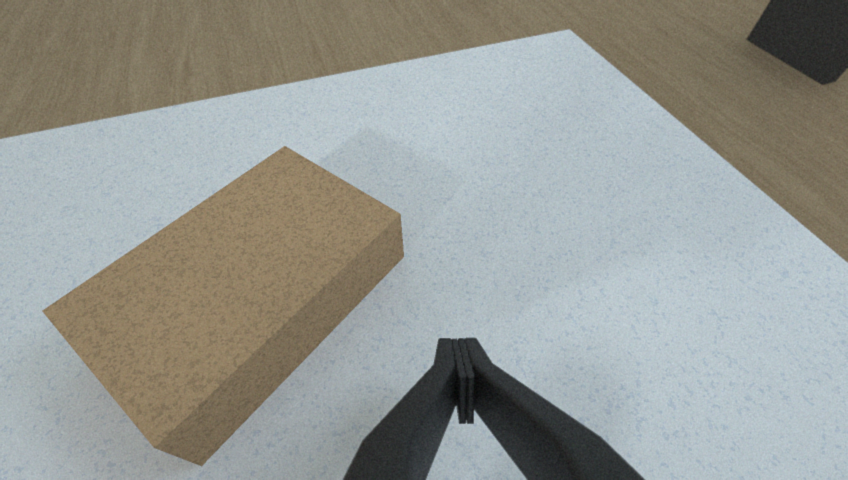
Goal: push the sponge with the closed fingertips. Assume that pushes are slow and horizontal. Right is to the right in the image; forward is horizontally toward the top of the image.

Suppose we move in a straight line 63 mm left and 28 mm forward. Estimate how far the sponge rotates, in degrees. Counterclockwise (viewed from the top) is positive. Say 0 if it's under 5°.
0

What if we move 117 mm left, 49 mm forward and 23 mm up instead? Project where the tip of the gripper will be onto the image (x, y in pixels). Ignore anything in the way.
(120, 198)
